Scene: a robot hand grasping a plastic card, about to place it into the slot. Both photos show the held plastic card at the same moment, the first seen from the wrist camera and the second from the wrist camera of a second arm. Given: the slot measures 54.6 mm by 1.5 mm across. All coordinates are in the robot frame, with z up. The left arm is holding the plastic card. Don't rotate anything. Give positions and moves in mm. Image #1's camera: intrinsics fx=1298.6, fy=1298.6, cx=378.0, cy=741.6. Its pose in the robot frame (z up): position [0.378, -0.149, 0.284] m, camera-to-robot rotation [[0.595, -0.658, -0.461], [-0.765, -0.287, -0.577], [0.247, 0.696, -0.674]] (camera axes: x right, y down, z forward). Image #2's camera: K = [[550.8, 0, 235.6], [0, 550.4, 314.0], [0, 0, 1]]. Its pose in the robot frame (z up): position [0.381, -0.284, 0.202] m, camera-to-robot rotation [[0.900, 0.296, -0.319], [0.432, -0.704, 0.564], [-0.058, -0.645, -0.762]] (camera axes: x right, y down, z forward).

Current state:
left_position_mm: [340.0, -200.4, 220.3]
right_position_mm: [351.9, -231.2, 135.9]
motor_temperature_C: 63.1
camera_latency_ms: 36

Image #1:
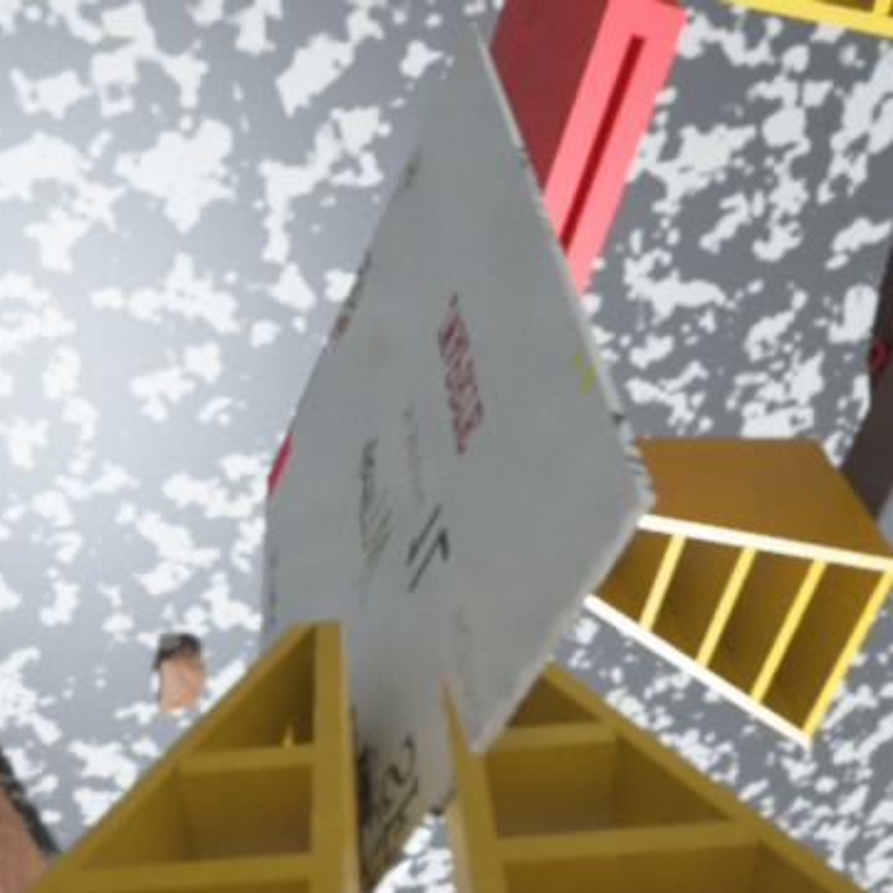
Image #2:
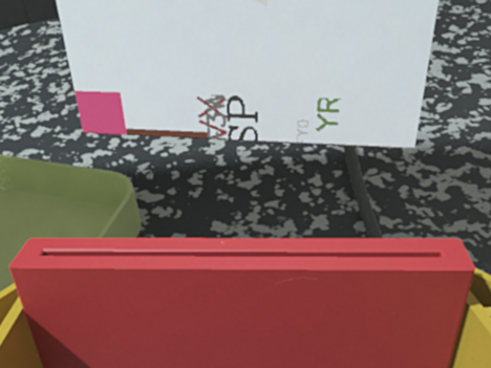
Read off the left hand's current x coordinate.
340.0 mm

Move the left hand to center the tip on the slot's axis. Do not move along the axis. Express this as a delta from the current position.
[9.1, -20.0, 4.9]
